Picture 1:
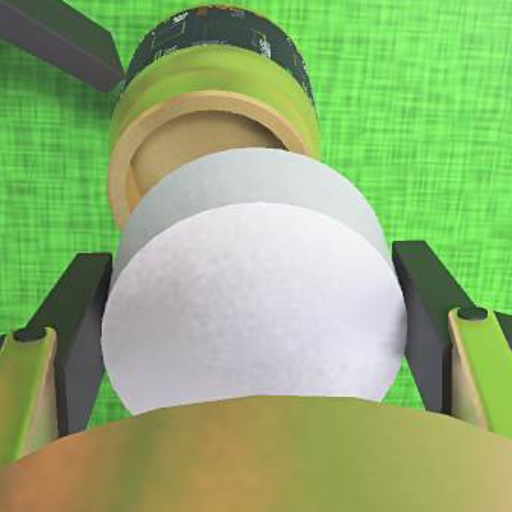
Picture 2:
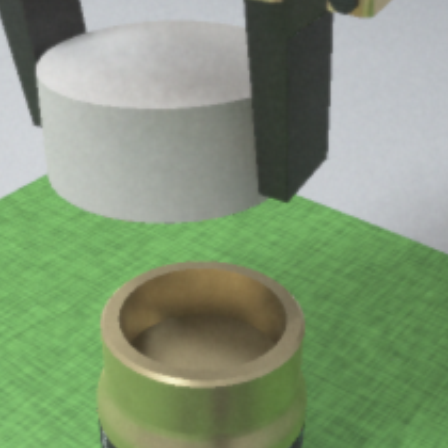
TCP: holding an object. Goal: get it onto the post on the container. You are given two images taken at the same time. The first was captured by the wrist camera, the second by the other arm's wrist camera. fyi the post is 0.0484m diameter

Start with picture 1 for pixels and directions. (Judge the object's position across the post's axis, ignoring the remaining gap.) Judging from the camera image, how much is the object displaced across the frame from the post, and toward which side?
8.8 mm toward the right
